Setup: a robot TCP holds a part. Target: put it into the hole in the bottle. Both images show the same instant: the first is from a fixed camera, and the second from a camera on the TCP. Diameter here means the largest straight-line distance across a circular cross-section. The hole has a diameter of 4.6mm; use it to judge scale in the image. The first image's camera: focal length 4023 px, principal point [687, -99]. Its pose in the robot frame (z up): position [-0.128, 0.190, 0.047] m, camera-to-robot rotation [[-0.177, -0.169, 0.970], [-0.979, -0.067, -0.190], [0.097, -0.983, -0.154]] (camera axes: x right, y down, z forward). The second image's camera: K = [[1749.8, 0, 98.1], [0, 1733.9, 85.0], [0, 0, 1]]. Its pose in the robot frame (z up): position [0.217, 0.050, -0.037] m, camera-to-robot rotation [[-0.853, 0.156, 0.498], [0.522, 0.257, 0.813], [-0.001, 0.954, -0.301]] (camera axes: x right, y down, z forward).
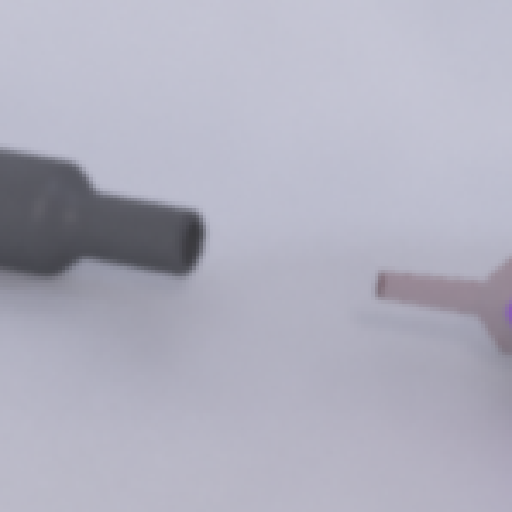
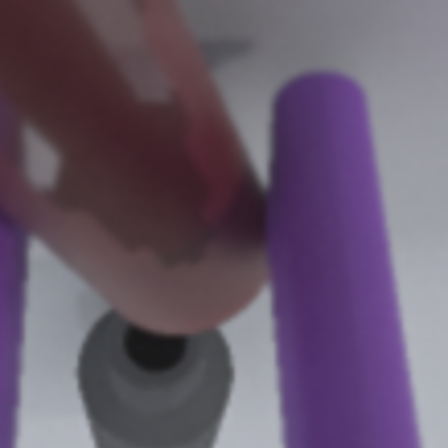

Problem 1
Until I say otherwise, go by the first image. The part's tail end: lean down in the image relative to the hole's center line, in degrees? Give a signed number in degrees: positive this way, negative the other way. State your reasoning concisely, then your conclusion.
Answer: Tip at [379, 284]
10 mm back along its center line: [476, 298]
If it were straight, that would be at [471, 302]
The difference has a component of 4.6 px up in the image
At about 9.99 px/mm, that's 4.6 / 9.99 = 0.5 mm
Its tail end leans asin(0.5 / 10) = 3° that way, so its tip points down in the image
Final answer: -3
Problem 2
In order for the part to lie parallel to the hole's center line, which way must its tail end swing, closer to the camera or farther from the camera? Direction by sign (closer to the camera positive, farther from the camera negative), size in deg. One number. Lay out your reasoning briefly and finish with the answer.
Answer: If it were straight, the part would be seen about 68° from end-on
It's seen about 78° from end-on
Its tail end leans 78 - 68 = 10° farther from the camera, so its tip points closer to the camera
Final answer: +10
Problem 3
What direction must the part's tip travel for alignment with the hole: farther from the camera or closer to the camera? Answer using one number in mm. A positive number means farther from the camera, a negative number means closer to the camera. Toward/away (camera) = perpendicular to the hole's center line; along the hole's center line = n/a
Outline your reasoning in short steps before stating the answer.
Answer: Tip at [379, 284], hole at [191, 243]
Gap along the axis ≈ 22.8 mm
Pushed straight in, it lands at [176, 246]
Its miss has a component of 14.7 px closer to the camera
Scale that way ≈ 4.08 px/mm
Offset = 14.7 / 4.08 = 3.6 mm
Final answer: +3.6
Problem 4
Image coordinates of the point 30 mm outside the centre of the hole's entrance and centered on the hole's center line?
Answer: [458, 294]
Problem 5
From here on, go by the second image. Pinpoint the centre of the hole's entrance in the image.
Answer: [155, 340]
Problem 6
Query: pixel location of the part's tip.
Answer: [218, 286]
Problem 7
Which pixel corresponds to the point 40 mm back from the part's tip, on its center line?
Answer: [67, 86]
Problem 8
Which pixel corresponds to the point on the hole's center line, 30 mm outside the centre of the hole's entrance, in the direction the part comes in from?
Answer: [157, 254]
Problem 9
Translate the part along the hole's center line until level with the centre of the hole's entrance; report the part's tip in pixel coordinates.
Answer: [206, 346]
